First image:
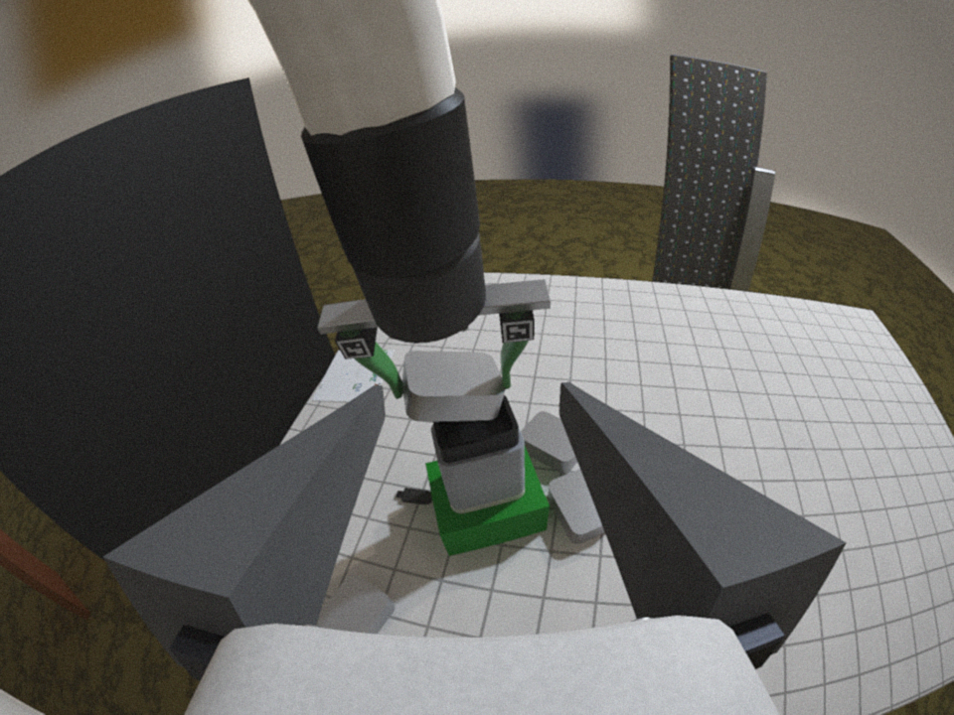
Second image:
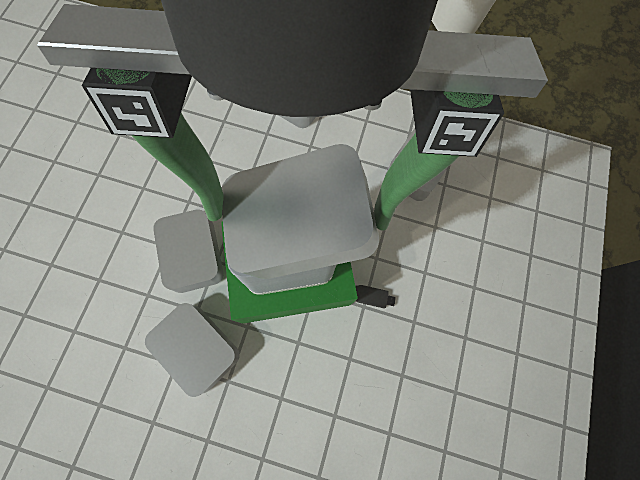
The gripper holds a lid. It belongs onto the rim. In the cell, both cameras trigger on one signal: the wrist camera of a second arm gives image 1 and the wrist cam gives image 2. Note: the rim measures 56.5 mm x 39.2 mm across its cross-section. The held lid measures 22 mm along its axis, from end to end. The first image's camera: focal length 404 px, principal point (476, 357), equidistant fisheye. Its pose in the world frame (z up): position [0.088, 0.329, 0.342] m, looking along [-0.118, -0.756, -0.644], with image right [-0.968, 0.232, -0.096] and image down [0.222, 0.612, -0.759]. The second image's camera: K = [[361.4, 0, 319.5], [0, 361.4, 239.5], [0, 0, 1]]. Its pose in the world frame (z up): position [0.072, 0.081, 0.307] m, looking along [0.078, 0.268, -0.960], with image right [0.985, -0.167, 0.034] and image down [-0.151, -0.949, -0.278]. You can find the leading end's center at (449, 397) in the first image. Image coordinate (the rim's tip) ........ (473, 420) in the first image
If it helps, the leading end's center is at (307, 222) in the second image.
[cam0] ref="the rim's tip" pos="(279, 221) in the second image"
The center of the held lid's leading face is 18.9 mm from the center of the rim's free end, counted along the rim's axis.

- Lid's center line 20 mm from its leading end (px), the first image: (453, 374)
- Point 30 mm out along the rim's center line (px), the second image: (274, 199)
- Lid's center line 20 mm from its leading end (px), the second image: (293, 209)
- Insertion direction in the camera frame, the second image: [-0.03, 0.28, 0.96]
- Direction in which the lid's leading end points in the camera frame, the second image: [0.26, 0.22, 0.94]
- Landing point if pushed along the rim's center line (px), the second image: (307, 234)
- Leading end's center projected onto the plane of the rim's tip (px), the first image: (452, 415)
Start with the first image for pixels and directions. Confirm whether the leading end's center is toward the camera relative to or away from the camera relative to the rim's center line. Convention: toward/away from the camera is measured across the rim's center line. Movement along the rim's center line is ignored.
Away
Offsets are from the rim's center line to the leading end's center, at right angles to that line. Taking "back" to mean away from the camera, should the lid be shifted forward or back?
forward
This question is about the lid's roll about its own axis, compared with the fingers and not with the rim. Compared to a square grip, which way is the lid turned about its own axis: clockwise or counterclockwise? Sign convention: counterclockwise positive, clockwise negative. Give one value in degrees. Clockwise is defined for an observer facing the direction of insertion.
12
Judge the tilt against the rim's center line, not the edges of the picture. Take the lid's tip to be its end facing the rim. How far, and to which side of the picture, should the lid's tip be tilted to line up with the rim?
17° to the right
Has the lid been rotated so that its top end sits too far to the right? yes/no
yes
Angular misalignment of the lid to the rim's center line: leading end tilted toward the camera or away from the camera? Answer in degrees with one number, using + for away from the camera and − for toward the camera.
-1
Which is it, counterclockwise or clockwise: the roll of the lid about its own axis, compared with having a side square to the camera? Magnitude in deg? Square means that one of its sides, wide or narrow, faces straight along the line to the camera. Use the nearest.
Counterclockwise, 18°
